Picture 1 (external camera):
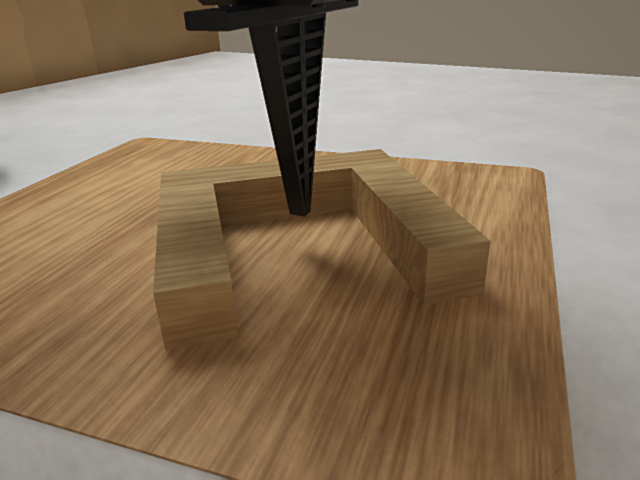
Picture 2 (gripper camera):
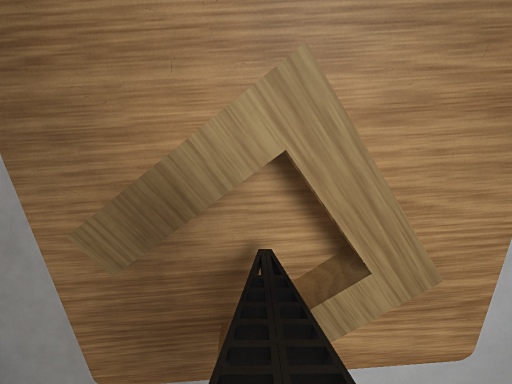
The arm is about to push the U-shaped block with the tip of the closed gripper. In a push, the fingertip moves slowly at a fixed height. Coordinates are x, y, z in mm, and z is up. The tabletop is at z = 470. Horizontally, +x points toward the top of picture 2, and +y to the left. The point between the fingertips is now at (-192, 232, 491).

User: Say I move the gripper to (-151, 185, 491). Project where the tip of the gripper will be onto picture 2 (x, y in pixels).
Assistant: (366, 178)

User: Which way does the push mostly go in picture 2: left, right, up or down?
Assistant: right

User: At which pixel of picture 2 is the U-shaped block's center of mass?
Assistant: (283, 234)

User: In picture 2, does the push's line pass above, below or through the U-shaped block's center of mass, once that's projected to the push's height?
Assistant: Through it

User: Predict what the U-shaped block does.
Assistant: It slides along with almost no turn.

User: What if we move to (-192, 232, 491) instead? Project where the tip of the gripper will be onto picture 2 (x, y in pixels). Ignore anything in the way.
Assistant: (264, 255)

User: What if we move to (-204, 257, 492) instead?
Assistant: (217, 276)

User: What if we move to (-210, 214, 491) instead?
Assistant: (297, 282)

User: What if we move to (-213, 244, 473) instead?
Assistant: (243, 267)
